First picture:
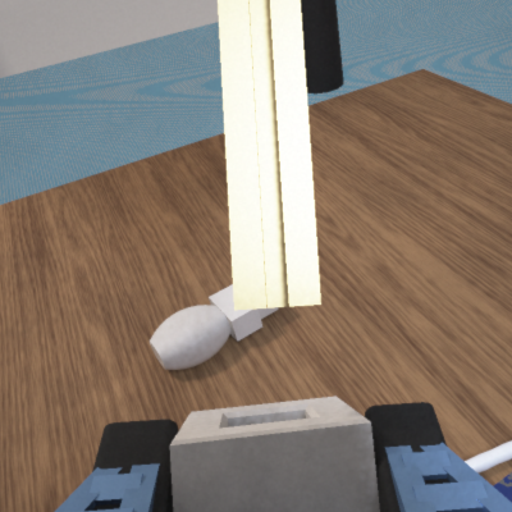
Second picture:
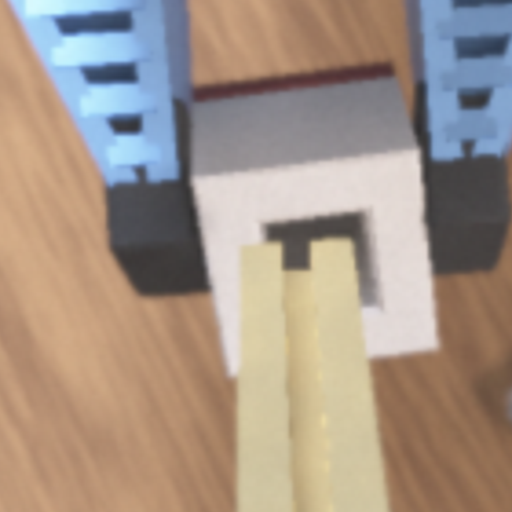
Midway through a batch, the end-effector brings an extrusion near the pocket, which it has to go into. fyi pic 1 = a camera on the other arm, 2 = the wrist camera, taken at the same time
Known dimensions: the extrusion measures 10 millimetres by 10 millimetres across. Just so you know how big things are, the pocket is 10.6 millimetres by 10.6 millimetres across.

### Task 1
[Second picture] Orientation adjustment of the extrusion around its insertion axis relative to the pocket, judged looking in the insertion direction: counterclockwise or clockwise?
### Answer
counterclockwise
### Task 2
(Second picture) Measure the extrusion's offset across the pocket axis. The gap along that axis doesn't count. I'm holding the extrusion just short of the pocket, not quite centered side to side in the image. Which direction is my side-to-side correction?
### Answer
Rightward.
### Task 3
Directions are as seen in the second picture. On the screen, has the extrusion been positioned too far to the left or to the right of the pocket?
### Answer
It has been positioned too far to the left.
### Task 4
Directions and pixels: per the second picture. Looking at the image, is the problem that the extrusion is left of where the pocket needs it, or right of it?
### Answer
It's left of it.
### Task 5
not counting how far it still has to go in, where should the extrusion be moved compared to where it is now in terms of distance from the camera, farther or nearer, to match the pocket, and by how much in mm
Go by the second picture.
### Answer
farther, 4 mm
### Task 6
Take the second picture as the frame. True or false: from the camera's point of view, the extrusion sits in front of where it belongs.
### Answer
True
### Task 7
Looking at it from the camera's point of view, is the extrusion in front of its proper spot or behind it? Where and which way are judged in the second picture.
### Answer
front
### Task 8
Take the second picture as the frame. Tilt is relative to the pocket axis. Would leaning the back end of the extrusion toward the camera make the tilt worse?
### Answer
Yes
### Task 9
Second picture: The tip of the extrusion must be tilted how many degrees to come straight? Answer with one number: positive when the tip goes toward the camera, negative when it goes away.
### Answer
+2°
